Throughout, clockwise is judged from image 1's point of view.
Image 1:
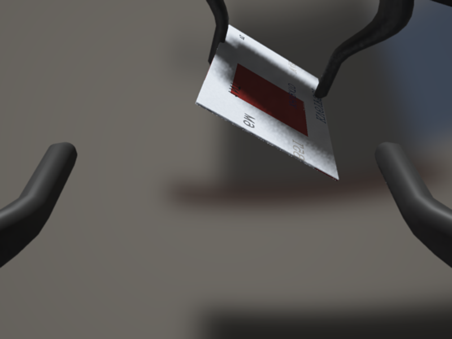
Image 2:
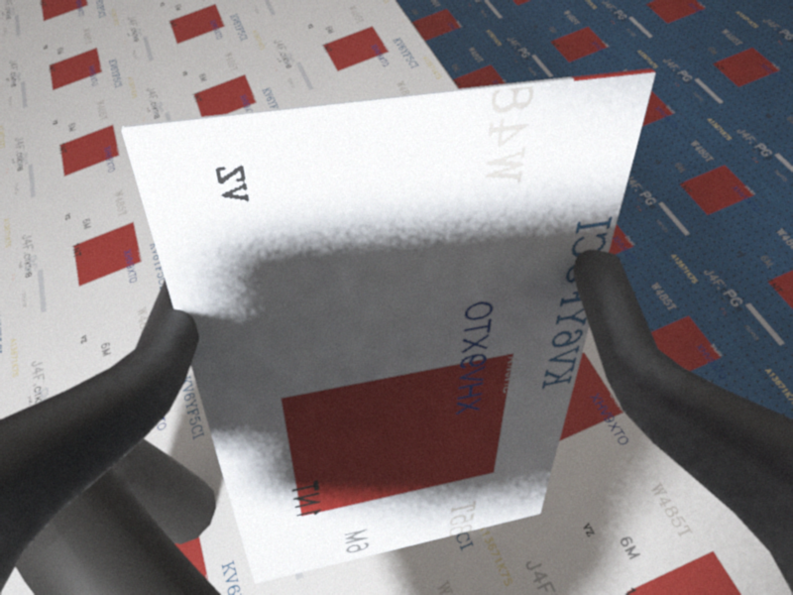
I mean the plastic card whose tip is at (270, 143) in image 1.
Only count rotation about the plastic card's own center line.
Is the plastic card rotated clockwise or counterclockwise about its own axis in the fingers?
clockwise
